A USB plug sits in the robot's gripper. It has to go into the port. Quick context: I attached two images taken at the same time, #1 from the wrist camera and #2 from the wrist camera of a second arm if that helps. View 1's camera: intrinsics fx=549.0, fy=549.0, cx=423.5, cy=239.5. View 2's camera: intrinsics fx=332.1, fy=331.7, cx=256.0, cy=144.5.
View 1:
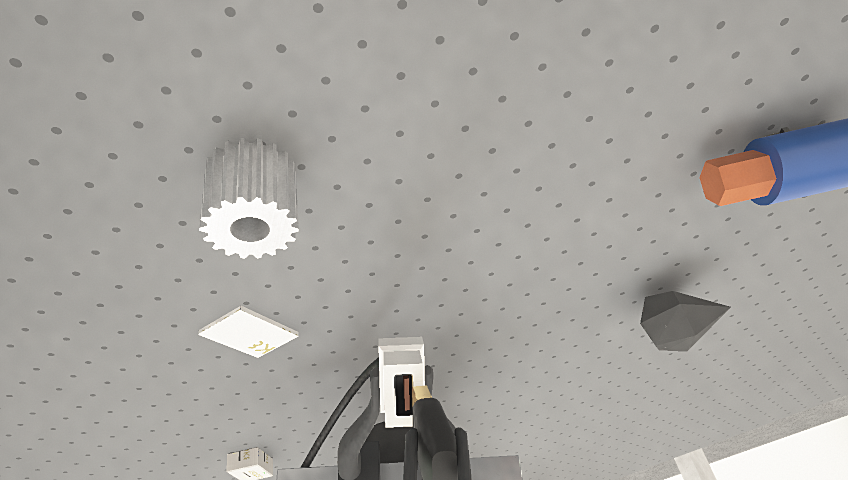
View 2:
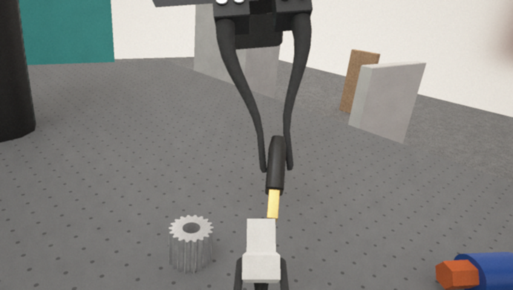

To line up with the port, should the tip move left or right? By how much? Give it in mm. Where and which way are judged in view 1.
left, 4.2 mm
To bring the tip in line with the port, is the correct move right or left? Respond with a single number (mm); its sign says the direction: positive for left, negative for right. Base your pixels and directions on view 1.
4.2
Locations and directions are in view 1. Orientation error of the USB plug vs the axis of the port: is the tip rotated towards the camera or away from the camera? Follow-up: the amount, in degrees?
towards, 3 deg
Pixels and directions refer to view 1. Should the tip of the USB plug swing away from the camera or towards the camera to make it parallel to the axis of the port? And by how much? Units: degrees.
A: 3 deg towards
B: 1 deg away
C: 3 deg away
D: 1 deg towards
C
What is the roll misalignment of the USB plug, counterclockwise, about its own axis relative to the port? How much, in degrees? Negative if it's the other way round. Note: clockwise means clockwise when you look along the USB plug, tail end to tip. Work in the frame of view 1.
0
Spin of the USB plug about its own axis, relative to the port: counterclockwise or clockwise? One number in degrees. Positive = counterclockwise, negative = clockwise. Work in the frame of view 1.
0
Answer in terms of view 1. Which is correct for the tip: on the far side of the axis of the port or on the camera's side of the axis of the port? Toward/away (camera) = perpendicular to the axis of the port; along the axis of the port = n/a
far side
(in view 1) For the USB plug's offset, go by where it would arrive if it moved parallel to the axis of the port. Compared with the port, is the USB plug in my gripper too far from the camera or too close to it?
It's too far from the camera.
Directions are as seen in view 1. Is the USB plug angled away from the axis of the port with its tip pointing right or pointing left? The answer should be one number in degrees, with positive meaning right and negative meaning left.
-5
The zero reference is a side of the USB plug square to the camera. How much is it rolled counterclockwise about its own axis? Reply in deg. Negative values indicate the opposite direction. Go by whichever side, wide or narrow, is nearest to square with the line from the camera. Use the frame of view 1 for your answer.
-18
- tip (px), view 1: (419, 405)
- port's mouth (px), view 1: (404, 395)
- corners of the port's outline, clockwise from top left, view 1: (395, 375), (411, 374), (412, 415), (396, 416)
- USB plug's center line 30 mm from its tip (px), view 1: (439, 459)
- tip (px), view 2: (271, 220)
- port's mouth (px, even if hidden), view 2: (261, 222)
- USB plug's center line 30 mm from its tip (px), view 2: (276, 153)
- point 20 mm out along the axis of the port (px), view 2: (261, 178)
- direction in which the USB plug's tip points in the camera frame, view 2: [-0.09, 0.93, -0.34]
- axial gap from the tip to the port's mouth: 0.5 mm
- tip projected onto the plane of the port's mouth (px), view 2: (272, 221)
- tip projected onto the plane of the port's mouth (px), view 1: (419, 404)
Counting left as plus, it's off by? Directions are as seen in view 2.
-4.6 mm
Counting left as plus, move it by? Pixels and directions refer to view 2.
4.6 mm
